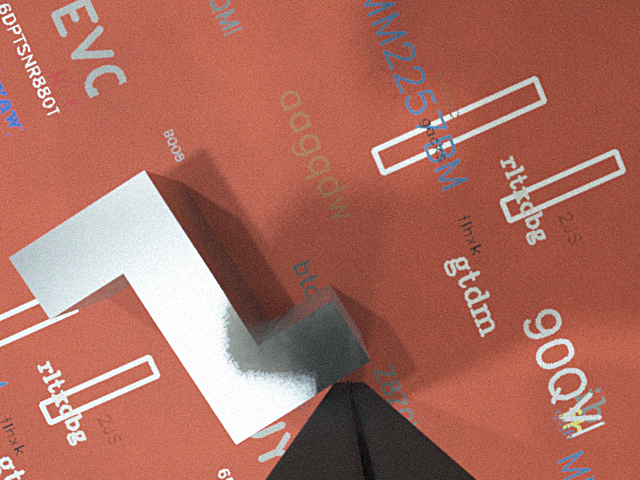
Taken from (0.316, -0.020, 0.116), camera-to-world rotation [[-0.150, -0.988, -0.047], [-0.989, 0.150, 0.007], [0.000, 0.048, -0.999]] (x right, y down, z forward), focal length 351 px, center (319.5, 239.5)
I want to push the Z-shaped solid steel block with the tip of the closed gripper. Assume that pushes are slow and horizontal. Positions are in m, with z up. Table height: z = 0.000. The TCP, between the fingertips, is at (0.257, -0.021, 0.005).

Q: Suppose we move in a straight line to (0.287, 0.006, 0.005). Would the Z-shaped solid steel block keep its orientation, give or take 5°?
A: Yes.
